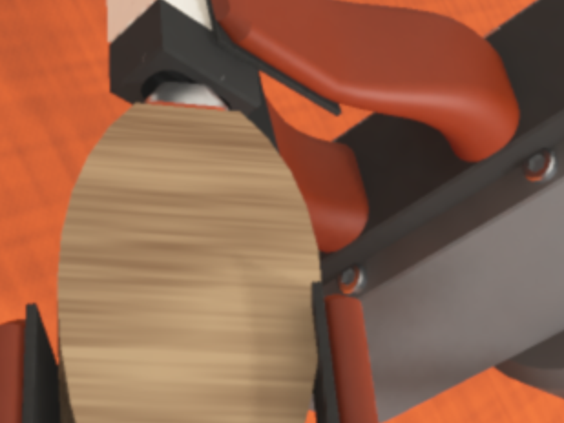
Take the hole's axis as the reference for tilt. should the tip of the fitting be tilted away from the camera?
no
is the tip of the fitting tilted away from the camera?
yes
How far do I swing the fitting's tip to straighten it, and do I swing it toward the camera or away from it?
5°, toward the camera
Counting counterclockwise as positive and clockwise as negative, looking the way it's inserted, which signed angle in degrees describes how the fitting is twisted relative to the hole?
36°
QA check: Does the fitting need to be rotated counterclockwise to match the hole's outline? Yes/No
No
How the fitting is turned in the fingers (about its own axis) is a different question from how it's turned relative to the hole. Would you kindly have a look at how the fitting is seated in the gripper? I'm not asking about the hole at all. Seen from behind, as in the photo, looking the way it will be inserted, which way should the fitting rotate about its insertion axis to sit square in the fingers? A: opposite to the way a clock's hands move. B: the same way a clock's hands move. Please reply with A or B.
A
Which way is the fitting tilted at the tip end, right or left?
Right
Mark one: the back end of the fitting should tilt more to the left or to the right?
right
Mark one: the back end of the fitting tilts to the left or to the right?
left
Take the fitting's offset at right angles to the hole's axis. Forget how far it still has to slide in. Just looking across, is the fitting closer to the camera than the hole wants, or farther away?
closer
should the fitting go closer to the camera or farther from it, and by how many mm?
farther from the camera, 2.2 mm
